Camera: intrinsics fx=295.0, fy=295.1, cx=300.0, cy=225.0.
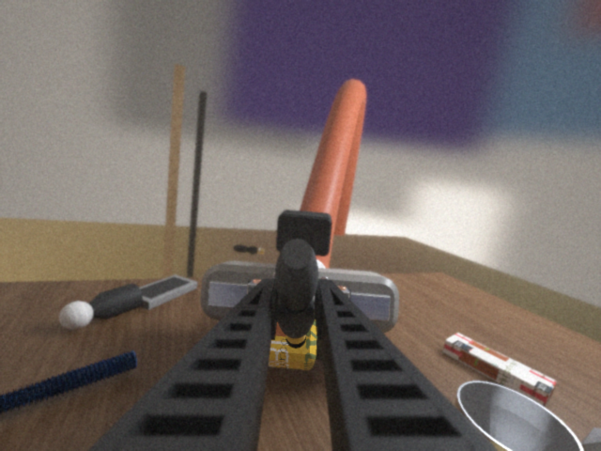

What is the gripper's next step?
Tilt the gripped fitting's back end 5° to the near side, pivoting on its leading end. Then guide it straight in.

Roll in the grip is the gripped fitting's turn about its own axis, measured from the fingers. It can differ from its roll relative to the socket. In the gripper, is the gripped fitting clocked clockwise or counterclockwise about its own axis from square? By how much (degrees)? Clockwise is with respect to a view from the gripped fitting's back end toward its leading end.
3° clockwise

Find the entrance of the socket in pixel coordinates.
[296, 332]

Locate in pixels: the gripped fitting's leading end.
[296, 328]

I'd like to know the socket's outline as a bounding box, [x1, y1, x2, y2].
[285, 316, 306, 348]

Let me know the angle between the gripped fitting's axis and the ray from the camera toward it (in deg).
22

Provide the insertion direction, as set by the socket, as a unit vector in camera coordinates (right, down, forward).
[-0.01, 0.58, 0.81]

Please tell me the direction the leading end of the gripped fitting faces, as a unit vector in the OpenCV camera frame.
[-0.02, 0.66, 0.75]

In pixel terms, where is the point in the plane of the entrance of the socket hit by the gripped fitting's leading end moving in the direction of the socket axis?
[296, 332]
